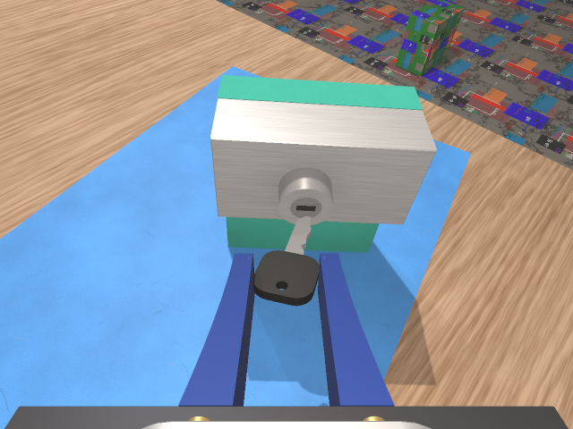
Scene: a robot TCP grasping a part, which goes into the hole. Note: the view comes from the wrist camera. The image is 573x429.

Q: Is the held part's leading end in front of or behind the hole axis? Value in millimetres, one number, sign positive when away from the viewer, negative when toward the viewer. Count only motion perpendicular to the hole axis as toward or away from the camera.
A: -2.4
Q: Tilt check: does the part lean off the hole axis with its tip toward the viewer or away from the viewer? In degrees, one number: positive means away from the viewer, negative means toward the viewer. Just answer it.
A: 14.3
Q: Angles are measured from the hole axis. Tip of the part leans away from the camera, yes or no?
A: Yes
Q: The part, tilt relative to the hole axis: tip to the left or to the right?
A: Right
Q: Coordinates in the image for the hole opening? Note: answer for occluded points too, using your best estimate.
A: (306, 208)
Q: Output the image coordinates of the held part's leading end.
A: (308, 219)
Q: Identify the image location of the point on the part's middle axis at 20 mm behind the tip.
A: (296, 250)
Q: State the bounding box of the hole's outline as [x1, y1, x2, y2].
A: [296, 205, 316, 211]
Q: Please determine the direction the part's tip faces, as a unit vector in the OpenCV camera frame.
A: [0.26, -0.57, 0.78]
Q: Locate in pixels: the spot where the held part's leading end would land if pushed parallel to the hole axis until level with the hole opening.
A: (307, 204)
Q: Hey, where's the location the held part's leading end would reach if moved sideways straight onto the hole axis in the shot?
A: (306, 223)
